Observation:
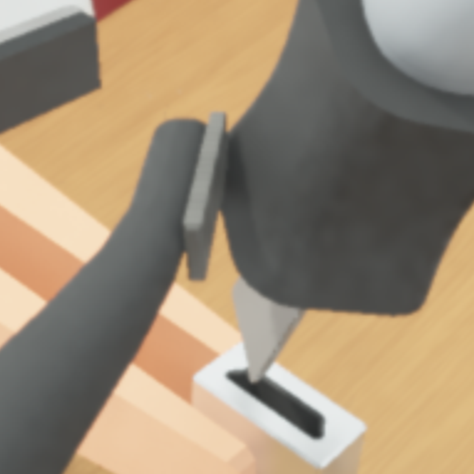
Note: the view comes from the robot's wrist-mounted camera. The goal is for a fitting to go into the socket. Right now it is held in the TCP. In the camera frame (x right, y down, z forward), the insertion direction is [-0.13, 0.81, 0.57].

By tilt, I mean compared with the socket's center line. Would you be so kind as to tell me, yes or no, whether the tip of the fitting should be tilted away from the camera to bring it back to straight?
No
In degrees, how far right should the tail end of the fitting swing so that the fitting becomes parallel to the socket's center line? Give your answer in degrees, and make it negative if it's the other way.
-18
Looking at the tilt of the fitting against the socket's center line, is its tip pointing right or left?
Left
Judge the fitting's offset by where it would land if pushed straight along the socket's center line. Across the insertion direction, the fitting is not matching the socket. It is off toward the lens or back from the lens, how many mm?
Back from the lens, 3 mm.
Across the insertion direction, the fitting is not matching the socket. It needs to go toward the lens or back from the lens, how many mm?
Toward the lens, 3 mm.
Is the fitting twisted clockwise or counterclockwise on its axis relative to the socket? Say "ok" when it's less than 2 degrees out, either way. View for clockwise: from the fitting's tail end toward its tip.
Clockwise
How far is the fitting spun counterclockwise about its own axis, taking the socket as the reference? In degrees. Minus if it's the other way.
-35
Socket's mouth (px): (278, 399)
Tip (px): (249, 336)
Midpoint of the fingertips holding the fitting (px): (359, 137)
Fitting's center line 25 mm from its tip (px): (326, 210)
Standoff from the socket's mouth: 8 mm
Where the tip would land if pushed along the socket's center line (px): (245, 379)
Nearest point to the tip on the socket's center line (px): (283, 356)
